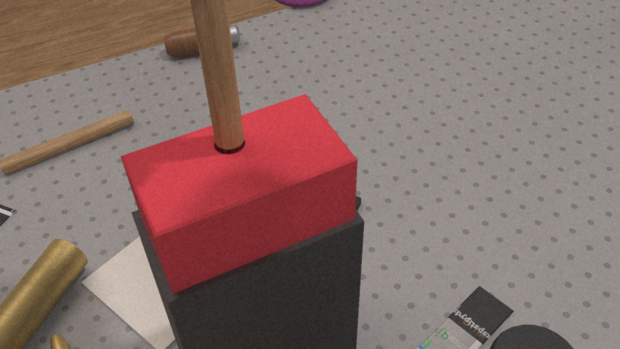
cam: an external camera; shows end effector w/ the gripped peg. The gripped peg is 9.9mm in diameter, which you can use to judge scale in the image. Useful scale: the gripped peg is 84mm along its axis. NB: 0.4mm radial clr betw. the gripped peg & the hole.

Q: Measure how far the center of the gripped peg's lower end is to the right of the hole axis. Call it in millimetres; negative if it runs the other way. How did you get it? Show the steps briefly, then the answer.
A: Tip at [229, 139], hole at [229, 143]
Gap along the axis ≈ 1.9 mm
Pushed straight in, it lands at [230, 143]
Its miss has a component of 0.6 px right
Scale that way ≈ 2.98 px/mm
Offset = 0.6 / 2.98 = 0.2 mm
Answer: 0.2
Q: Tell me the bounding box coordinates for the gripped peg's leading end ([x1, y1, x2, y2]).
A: [214, 129, 244, 149]
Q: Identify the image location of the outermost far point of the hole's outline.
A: [227, 132]
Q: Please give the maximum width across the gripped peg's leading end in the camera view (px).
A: 29
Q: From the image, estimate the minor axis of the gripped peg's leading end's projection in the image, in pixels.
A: 20
